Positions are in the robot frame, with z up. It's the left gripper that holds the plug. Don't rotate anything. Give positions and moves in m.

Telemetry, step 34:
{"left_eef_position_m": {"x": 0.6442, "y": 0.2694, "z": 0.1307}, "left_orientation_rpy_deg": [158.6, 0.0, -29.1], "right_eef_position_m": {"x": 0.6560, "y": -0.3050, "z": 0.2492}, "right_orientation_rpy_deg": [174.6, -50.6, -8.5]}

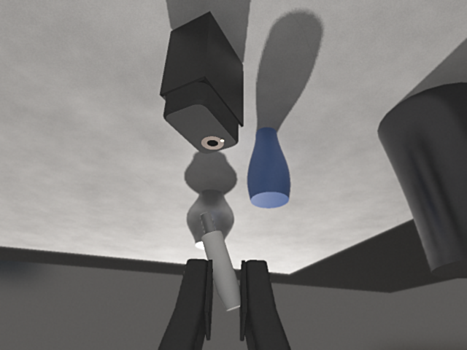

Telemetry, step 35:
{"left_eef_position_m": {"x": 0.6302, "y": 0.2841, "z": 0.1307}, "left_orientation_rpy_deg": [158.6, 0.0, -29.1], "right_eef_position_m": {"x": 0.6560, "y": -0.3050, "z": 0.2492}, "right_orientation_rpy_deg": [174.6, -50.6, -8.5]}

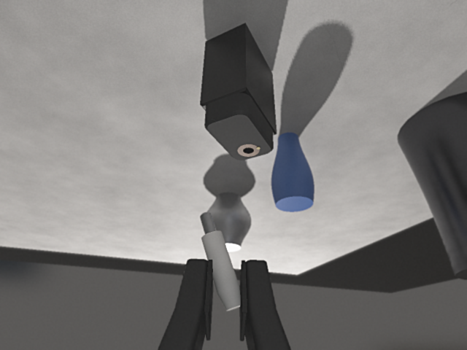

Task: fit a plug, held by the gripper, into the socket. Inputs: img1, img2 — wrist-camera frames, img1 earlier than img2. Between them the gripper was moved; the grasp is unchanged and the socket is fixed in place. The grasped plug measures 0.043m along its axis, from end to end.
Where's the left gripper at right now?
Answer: {"x": 0.6302, "y": 0.2841, "z": 0.1307}
